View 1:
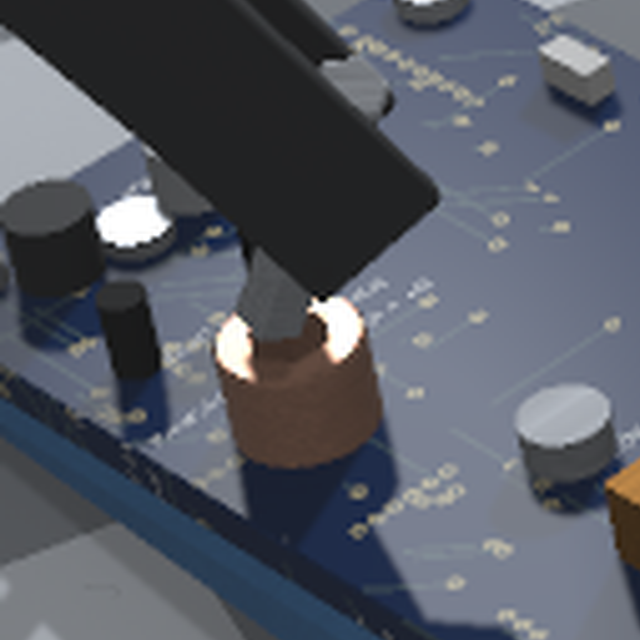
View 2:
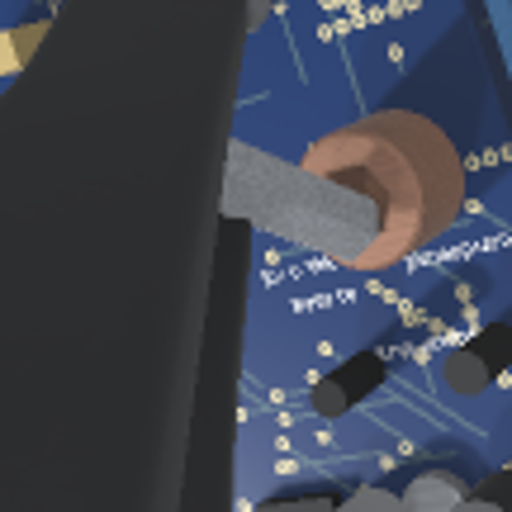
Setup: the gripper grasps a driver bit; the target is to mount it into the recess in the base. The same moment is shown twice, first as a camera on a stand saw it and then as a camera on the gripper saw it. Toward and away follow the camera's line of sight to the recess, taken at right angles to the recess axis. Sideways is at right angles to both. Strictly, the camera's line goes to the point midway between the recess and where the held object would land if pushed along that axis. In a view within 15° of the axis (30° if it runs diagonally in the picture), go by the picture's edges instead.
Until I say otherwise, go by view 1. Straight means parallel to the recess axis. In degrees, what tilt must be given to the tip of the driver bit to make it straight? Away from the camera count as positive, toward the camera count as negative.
-26°

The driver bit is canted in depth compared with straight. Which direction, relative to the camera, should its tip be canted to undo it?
Toward the camera

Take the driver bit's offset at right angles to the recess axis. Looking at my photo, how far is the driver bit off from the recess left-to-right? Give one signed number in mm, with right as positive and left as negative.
-1 mm

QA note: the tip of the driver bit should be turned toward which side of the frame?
Right

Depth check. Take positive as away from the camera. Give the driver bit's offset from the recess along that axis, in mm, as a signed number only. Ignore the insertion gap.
+2

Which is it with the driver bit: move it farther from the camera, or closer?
Move it closer to the camera, 2 mm.

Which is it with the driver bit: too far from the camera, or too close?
Too far from the camera, 2 mm.
